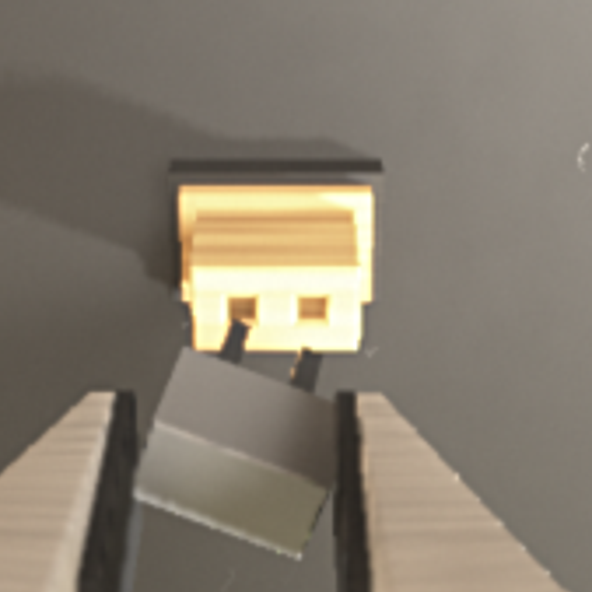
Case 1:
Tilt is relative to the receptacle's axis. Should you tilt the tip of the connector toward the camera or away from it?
toward
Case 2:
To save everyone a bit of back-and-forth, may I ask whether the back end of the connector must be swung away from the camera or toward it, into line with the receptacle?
Away
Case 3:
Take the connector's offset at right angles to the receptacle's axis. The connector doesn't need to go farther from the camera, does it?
Yes, it does.
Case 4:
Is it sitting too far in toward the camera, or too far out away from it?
Too far in toward the camera
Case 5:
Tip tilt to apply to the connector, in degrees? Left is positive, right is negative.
+9°
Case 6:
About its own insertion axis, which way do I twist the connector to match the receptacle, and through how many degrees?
Counterclockwise, through 19 degrees.
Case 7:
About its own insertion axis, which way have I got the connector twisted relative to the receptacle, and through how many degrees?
Clockwise, through 19 degrees.
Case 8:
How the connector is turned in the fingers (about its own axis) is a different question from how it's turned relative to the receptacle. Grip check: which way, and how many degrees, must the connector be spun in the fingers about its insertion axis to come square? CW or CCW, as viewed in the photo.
CCW 19°
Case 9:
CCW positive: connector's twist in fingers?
-19°
